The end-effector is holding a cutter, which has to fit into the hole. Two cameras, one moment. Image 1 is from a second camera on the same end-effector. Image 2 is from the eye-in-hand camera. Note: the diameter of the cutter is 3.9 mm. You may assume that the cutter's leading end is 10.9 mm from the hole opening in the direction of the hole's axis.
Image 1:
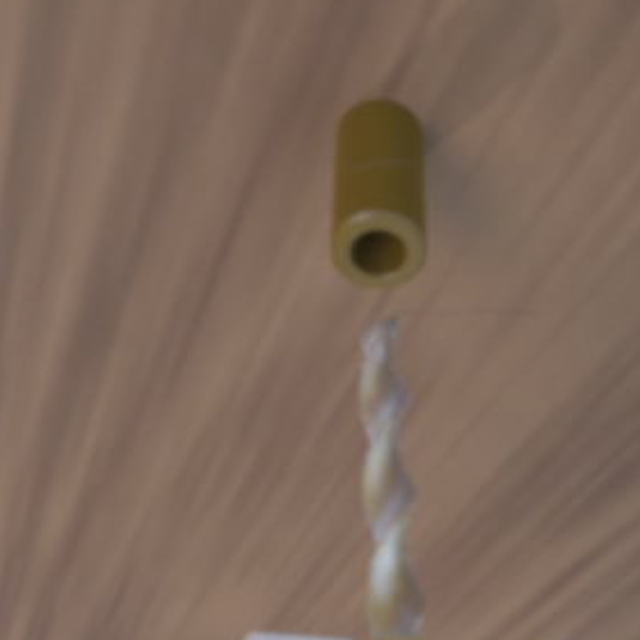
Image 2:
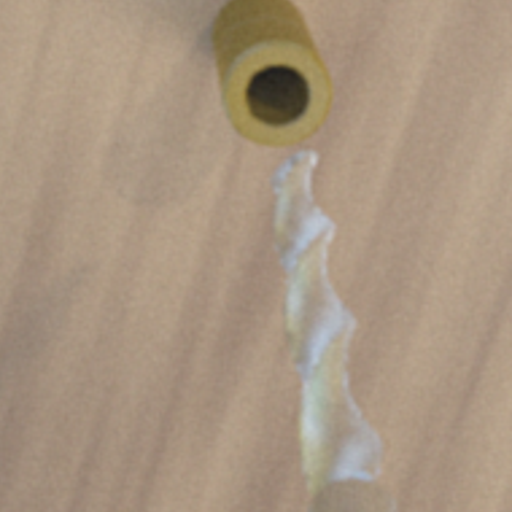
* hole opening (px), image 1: x=378, y=254
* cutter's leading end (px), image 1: x=379, y=328
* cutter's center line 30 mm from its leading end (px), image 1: x=397, y=628
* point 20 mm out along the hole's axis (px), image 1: x=376, y=425
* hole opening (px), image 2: x=277, y=96
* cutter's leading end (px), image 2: x=293, y=168
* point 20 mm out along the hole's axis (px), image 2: x=310, y=204
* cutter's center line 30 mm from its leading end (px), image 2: x=347, y=485
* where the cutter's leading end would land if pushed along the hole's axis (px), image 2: x=277, y=114
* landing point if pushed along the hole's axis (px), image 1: x=380, y=240
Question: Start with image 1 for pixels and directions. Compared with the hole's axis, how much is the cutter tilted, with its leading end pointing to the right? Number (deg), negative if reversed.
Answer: -3
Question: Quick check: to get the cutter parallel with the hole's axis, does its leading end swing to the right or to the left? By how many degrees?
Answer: right, 3 deg
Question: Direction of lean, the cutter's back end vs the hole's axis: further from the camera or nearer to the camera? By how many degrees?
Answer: nearer, 5 deg
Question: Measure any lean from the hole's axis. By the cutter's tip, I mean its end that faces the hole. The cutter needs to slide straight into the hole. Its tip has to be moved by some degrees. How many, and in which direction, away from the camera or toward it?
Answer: 5 degrees, toward the camera.
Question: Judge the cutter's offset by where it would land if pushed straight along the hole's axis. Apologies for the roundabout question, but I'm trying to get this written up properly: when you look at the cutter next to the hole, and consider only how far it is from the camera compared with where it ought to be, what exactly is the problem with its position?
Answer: It's too close to the camera
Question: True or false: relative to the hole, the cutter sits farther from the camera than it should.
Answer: False
